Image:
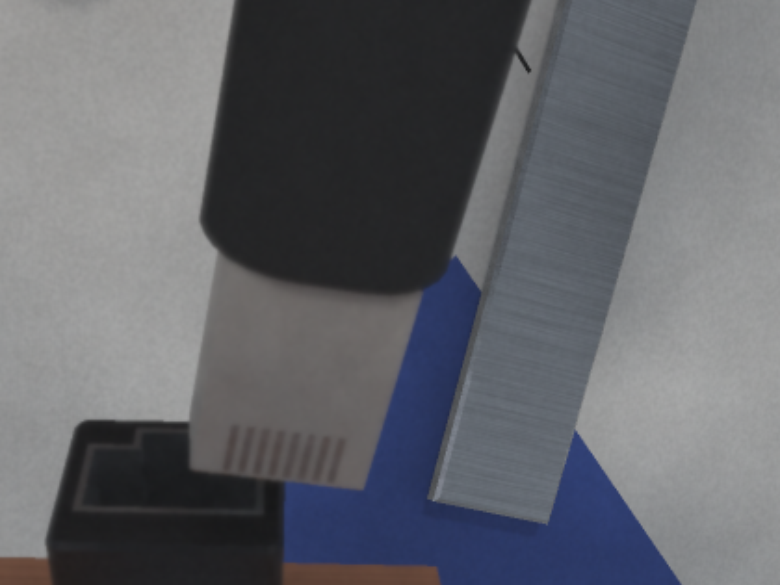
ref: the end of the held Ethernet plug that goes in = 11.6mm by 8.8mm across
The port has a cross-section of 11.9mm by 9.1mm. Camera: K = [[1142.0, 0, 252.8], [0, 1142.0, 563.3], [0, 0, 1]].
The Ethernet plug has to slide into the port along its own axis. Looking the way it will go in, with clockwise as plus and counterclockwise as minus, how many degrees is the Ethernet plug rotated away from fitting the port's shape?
-5°

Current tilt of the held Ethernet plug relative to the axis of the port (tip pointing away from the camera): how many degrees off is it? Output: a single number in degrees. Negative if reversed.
-1

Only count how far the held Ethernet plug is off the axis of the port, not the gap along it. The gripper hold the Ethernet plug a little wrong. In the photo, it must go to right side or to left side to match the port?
Left side

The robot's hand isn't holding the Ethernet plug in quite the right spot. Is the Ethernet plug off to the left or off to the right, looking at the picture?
It's off to the right.

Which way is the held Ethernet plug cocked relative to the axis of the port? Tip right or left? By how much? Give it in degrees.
left, 10°

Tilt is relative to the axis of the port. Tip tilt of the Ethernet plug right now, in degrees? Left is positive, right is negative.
+10°

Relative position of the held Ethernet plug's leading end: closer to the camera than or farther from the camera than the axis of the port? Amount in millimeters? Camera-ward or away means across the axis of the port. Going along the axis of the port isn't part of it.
closer, 1.4 mm

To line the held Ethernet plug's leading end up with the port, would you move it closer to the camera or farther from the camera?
farther

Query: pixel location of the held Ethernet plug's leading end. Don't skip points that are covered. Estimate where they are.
[273, 454]

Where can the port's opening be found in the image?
[172, 478]

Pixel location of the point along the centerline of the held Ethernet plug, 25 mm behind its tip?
[362, 76]

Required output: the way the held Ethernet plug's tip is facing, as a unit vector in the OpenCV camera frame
[-0.18, 0.76, 0.62]

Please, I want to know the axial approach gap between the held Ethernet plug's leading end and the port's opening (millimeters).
2.9 mm

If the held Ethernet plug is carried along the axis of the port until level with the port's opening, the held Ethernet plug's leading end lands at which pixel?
[273, 488]

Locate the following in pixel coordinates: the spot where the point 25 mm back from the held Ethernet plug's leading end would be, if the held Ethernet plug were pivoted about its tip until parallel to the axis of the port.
[281, 71]
